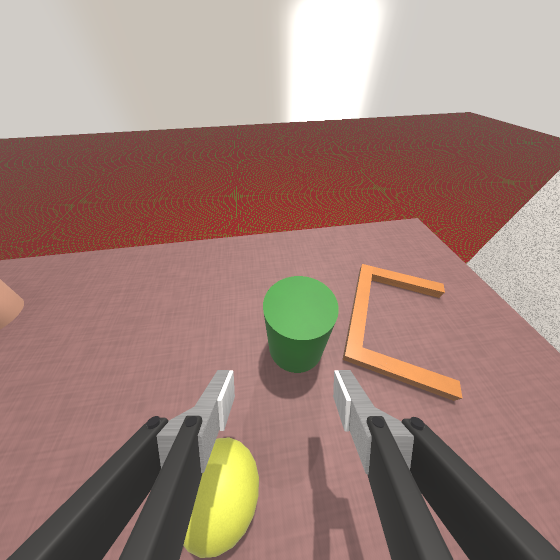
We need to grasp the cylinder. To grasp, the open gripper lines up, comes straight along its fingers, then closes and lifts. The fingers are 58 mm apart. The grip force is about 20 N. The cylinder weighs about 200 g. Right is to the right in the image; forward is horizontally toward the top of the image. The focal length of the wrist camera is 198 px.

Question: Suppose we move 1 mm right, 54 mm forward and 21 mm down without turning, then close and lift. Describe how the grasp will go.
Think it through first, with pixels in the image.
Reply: Open fingertips: [249, 319] and [318, 319]
Their height above the table: 64 mm
Way in: a finger hits the cylinder at [325, 332].
Answer: A finger hits the cylinder on the way in.

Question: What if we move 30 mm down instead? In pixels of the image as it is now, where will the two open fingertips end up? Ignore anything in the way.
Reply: [242, 393] and [325, 394]

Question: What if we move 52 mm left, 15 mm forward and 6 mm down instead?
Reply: [161, 361] and [248, 361]
